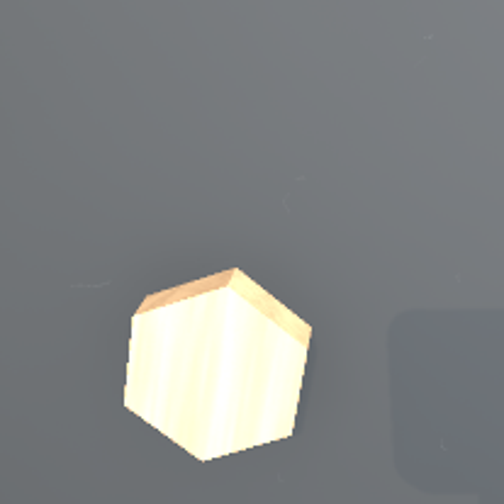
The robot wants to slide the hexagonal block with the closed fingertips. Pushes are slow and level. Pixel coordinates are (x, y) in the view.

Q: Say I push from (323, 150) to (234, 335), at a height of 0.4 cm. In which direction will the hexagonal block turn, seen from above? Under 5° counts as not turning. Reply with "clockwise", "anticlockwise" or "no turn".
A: no turn
